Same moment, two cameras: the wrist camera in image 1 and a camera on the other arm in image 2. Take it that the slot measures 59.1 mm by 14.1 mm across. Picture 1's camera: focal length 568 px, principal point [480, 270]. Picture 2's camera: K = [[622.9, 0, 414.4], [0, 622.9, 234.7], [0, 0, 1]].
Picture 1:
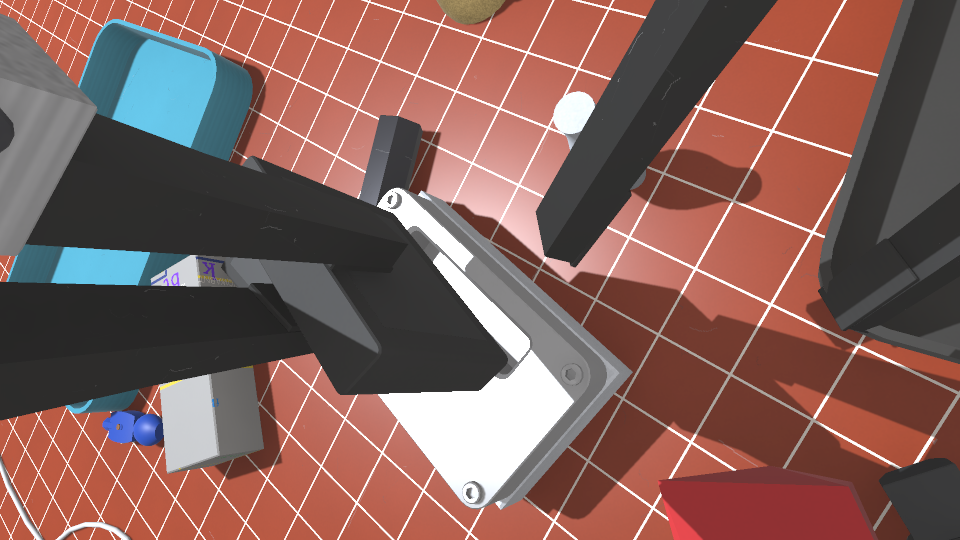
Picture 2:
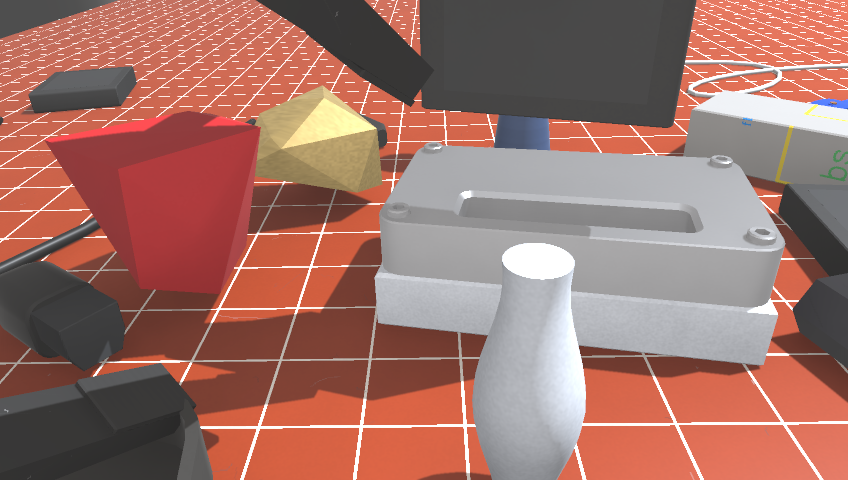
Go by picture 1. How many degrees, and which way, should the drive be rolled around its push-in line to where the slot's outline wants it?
6° counterclockwise.
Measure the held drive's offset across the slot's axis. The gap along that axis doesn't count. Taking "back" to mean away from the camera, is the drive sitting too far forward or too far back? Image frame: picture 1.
too far forward
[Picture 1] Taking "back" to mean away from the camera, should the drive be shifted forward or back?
back
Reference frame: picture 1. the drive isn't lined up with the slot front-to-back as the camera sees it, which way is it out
forward, toward the camera
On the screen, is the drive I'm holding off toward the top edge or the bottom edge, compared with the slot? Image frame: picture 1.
bottom
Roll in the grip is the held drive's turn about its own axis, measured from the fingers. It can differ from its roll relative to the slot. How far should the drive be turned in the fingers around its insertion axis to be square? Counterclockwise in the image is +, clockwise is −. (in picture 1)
5°
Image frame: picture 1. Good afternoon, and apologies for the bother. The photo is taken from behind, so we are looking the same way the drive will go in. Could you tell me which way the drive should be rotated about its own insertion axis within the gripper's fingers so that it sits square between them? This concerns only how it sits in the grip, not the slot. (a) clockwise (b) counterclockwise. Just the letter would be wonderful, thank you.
b
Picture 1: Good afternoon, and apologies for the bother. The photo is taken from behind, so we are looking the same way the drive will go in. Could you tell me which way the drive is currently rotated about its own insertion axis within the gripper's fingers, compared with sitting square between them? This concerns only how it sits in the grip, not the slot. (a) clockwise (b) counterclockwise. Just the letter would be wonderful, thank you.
a
